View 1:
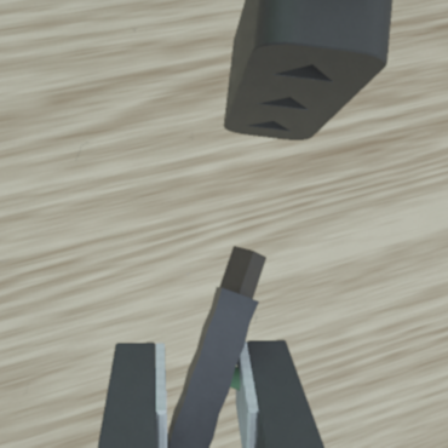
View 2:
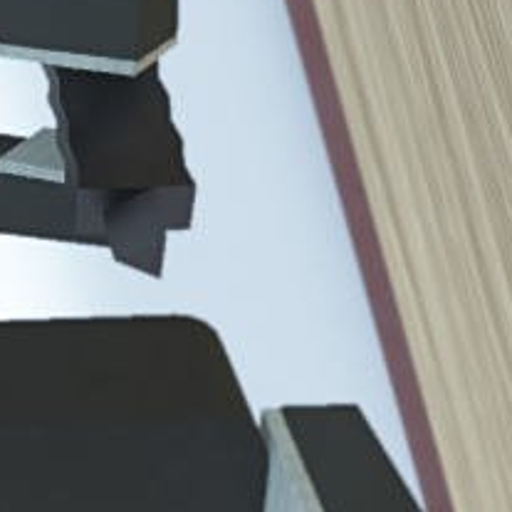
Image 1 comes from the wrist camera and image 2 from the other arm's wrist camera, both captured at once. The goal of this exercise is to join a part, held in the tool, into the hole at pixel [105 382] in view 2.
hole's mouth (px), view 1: (270, 126)
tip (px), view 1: (251, 251)
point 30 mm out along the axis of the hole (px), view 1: (250, 305)
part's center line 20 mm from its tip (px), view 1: (213, 361)
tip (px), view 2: (147, 260)
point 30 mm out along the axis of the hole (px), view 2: (57, 219)
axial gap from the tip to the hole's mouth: 20.9 mm
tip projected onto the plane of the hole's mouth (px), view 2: (192, 379)
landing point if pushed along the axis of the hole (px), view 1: (264, 134)
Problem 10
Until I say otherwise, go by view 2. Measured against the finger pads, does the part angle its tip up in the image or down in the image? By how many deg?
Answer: 21° down
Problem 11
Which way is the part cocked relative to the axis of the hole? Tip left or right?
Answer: left
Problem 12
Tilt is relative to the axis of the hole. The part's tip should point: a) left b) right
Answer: b
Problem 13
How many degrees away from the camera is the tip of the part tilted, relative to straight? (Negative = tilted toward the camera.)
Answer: 12°
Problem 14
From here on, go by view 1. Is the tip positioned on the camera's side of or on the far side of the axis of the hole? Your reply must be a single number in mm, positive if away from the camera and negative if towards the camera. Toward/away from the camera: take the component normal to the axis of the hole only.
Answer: 8.1
